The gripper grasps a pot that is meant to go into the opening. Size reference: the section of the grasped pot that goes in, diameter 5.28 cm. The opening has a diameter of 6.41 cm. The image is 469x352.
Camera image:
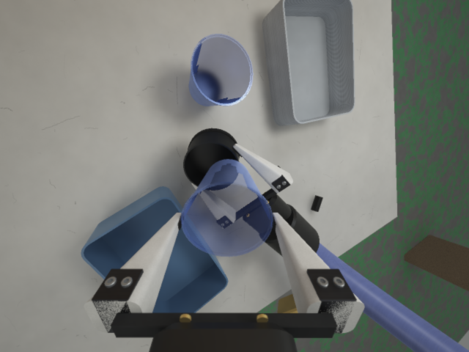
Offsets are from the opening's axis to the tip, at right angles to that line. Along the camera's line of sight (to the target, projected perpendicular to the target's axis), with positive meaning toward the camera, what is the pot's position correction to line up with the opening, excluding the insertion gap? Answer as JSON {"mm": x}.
{"mm": 12.0}
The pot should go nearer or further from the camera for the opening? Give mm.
Nearer, 12.0 mm.
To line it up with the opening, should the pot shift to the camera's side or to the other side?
the camera's side
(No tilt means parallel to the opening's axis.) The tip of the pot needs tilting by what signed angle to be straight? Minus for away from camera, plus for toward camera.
+7°
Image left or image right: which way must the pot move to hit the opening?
Image left
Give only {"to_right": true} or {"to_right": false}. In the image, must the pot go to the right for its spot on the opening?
{"to_right": false}
